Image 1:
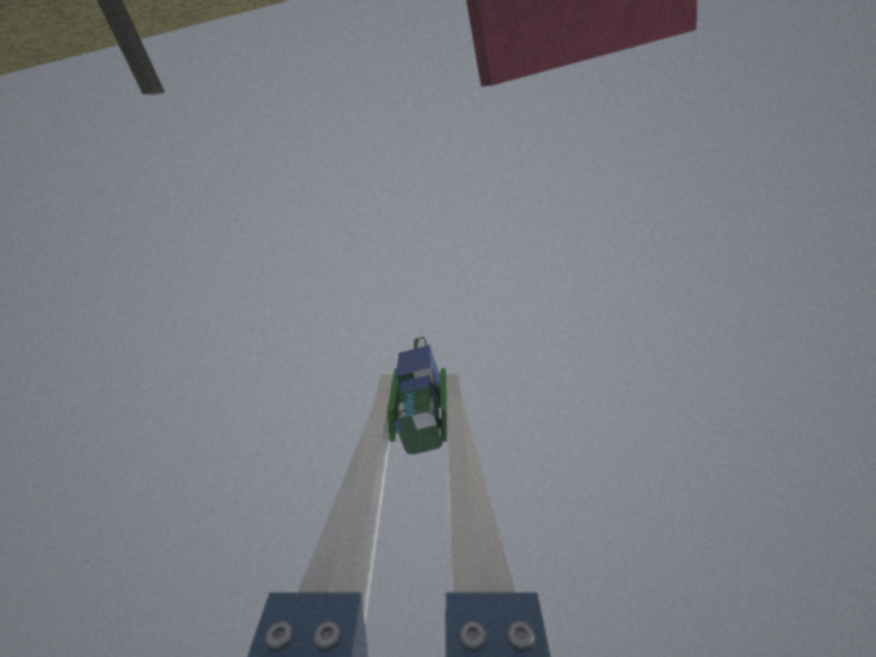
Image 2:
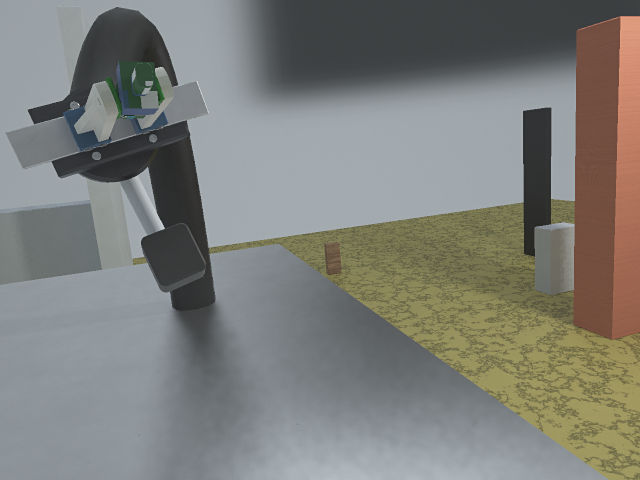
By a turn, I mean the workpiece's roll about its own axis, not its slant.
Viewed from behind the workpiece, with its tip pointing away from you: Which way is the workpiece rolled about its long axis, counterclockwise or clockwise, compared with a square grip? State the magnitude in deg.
16 degrees counterclockwise
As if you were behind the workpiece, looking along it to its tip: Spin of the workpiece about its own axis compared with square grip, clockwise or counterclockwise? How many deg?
16 degrees counterclockwise
